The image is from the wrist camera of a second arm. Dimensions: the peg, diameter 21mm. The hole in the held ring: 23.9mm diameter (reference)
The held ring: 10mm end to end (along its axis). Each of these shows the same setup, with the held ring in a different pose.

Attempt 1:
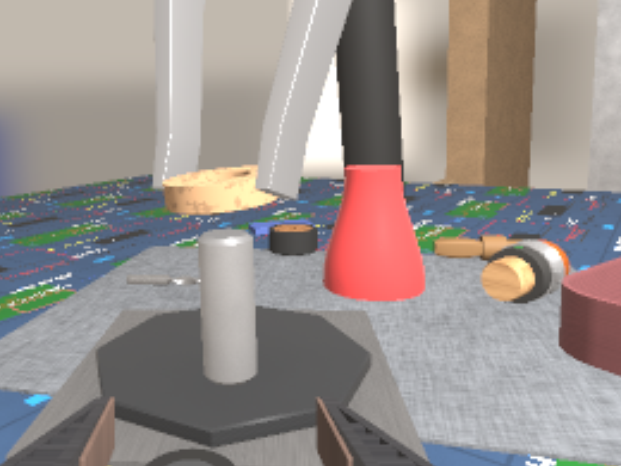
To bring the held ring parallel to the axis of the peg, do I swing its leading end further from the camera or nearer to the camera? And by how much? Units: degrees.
1.4 degrees nearer

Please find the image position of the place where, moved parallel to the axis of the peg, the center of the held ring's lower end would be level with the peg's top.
[223, 230]

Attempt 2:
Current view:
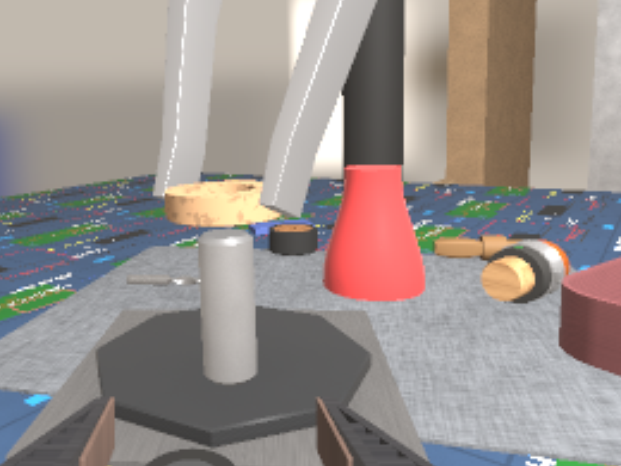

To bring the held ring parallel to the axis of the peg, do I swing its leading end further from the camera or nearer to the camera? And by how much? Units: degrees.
0.0 degrees

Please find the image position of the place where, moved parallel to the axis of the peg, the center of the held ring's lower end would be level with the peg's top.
[224, 233]

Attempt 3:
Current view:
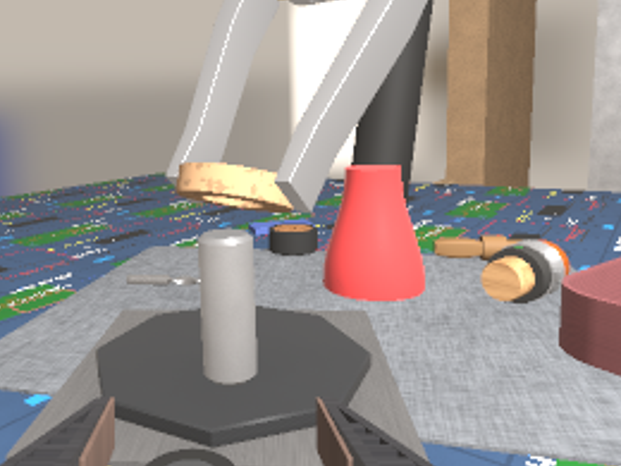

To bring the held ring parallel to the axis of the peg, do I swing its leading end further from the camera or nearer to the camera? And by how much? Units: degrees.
15.2 degrees further

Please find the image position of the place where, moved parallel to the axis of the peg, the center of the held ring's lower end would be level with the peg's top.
[234, 234]

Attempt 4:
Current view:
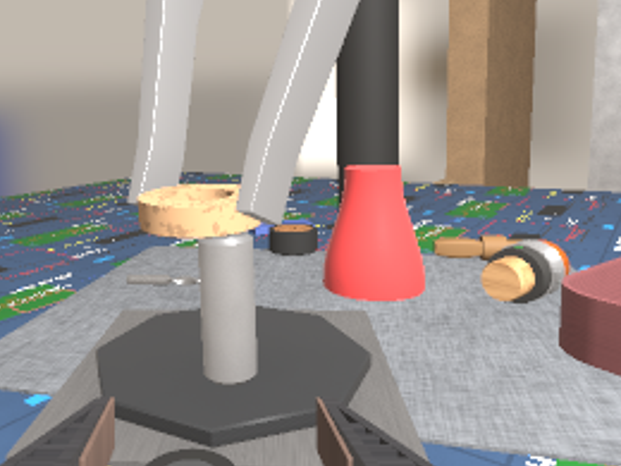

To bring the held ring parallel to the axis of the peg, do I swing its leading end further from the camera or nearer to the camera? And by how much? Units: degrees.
2.4 degrees nearer

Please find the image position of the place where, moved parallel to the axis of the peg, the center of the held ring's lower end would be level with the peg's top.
[202, 241]
